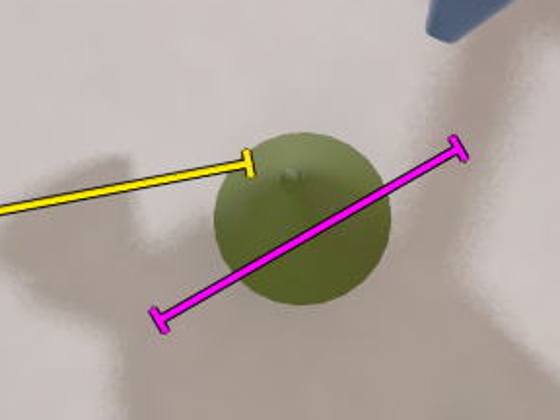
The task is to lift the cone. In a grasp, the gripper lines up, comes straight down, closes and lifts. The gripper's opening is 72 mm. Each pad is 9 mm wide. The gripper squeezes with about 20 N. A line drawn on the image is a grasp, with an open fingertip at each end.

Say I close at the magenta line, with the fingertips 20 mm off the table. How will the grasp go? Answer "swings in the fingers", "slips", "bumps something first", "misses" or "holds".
slips
